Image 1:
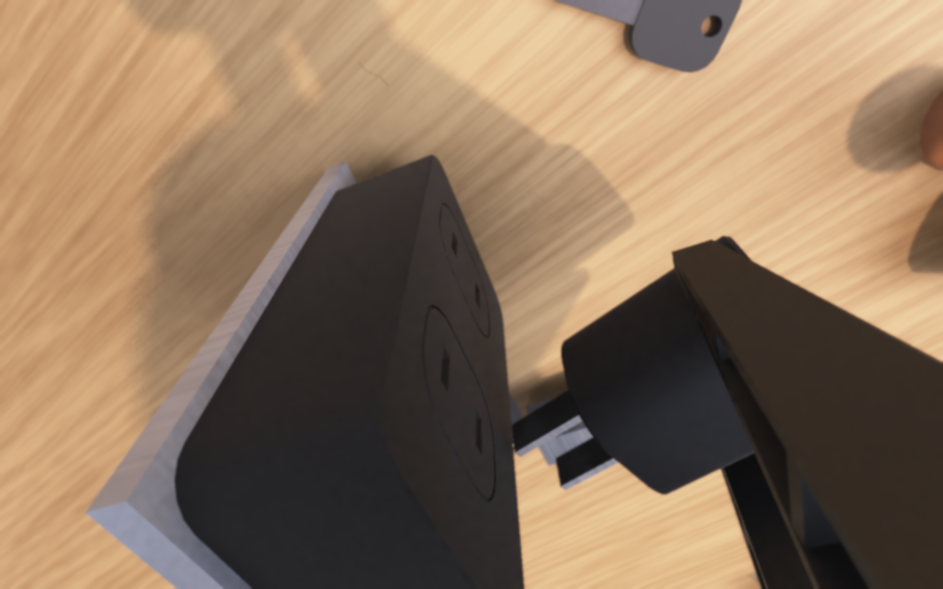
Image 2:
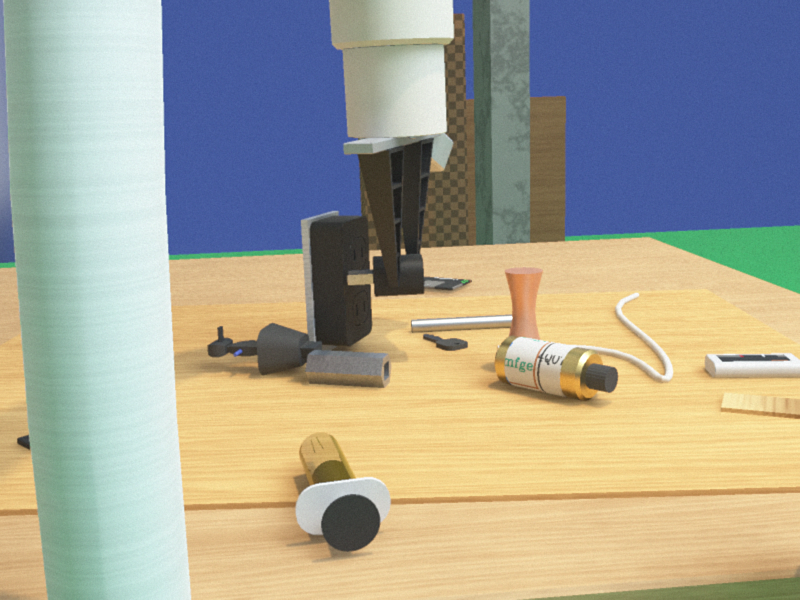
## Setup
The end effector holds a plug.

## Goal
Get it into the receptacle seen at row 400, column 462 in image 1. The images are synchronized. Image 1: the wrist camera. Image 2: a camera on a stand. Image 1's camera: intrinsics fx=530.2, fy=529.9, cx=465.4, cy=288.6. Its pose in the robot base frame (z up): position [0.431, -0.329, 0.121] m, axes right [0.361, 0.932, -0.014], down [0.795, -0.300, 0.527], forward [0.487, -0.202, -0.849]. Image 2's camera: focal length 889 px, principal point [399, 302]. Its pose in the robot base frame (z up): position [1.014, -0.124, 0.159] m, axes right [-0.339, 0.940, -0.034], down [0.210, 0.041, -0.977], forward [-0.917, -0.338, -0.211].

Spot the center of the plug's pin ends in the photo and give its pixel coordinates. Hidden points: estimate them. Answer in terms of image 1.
[537, 458]
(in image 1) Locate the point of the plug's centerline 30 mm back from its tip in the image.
[684, 374]
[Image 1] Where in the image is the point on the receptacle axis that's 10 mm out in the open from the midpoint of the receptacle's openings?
[531, 382]
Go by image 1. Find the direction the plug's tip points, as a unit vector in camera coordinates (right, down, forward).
[-0.73, 0.57, 0.38]
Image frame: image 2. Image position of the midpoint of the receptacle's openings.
[358, 253]
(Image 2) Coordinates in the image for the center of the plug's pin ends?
[347, 277]
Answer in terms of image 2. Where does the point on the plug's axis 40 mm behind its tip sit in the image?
[410, 274]
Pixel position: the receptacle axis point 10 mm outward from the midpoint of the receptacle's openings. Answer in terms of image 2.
[372, 254]
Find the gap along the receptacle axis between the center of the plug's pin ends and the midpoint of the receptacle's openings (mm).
3.5 mm
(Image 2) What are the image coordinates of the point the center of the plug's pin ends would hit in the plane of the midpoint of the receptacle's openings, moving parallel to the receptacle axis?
[342, 277]
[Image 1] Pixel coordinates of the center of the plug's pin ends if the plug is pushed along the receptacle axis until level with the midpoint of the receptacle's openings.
[518, 463]
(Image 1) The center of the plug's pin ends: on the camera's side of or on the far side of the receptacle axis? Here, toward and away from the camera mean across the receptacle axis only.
Far side
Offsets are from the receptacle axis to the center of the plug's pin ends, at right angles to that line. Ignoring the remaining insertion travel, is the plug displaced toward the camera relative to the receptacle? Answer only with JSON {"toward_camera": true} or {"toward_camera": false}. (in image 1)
{"toward_camera": false}
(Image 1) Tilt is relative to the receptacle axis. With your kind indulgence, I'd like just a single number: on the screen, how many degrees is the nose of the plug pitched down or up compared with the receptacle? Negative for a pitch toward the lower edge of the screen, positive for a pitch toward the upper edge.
-15°
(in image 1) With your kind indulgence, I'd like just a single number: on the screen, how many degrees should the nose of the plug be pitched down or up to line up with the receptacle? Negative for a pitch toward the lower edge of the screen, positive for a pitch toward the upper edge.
+15°
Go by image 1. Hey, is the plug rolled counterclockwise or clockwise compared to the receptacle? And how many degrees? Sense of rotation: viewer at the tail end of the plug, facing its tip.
Counterclockwise, 2 degrees
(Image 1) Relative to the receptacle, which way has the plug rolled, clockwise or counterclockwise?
Counterclockwise
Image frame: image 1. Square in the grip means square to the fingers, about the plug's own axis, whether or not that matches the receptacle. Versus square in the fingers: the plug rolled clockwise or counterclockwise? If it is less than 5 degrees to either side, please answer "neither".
neither
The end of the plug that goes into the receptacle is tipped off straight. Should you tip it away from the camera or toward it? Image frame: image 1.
toward
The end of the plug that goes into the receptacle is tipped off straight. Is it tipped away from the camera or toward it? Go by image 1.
away
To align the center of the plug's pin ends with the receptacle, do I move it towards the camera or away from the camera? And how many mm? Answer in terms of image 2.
Away, 24.8 mm
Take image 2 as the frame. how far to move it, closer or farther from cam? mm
farther, 24.8 mm
